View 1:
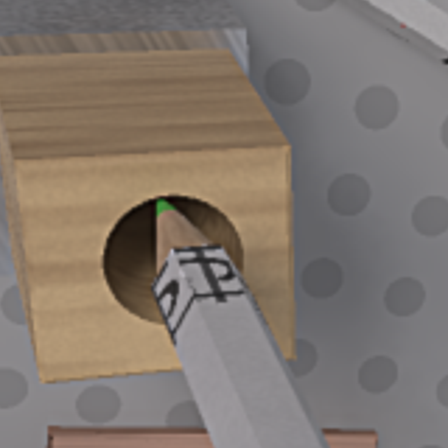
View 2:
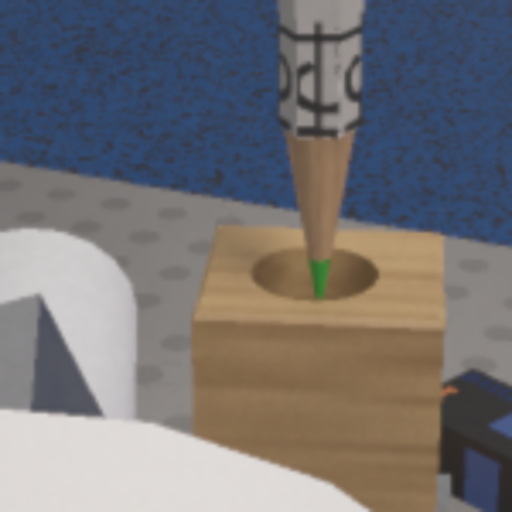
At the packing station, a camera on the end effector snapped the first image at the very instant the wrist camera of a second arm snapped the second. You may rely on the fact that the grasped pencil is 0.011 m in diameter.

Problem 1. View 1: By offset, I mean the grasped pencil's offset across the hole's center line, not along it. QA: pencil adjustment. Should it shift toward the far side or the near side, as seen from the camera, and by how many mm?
Far side, 8.1 mm
